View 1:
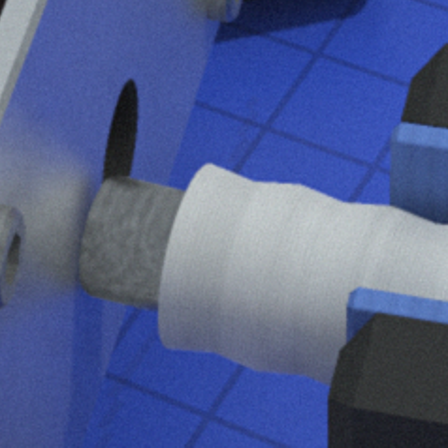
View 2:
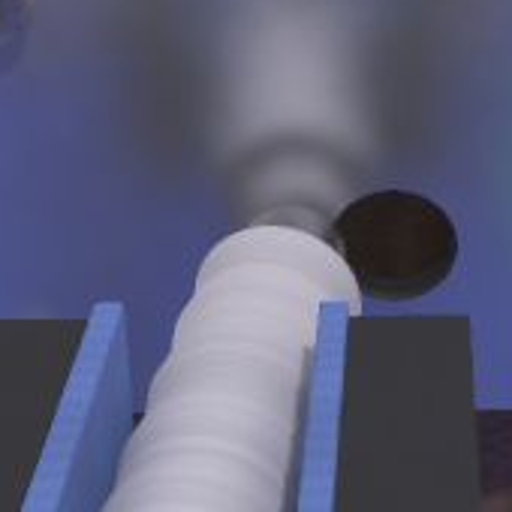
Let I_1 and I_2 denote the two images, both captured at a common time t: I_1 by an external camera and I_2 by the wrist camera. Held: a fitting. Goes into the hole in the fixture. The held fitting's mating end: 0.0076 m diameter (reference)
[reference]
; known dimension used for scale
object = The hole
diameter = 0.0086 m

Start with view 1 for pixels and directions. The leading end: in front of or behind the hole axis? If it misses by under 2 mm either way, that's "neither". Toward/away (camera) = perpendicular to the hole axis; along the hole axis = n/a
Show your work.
View 1: leading end at [100, 234], hole at [120, 152]
View 2: leading end at [294, 249], hole at [393, 246]
Let g be the gap along the axis, d the offset away from view 1's camera, and s the offset downward in view 1
s ≈ 5.2 mm
In view 1 it looks -0.4 mm out along the axis: 0.98 g + 0.19 d = -0.4
In view 2 it looks -7.1 mm across the axis (right is positive): 0.69 d - 0.72 s = -7.1
Solving: g = 0.5 mm, d = -4.9 mm
Final answer: in front

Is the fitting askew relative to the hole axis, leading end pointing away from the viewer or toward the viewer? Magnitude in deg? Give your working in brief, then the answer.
Leading end at [100, 234]
10 mm back along its center line: [258, 272]
If it were straight, that would be at [262, 262]
The difference has a component of 2.0 px toward the viewer
At about 2.49 px/mm, that's 2.0 / 2.49 = 0.8 mm
Its back end leans asin(0.8 / 10) = 5° that way, so its leading end points away from the viewer
Final answer: 5° away

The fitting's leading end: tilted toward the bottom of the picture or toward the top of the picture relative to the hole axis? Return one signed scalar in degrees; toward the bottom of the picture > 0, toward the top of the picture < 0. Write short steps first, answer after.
Leading end at [100, 234]
10 mm back along its center line: [258, 272]
If it were straight, that would be at [262, 262]
The difference has a component of 10.9 px toward the bottom of the picture
At about 16.74 px/mm, that's 10.9 / 16.74 = 0.7 mm
Its back end leans asin(0.7 / 10) = 4° that way, so its leading end points toward the top of the picture
Final answer: -4

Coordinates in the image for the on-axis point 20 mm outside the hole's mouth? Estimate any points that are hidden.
[442, 205]

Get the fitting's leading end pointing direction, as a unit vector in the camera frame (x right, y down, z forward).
[-0.90, -0.19, 0.39]

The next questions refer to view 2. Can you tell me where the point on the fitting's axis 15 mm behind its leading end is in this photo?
[247, 395]

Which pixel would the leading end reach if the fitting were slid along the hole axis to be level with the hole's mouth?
[294, 244]

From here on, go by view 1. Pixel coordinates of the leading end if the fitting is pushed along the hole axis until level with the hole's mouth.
[91, 232]
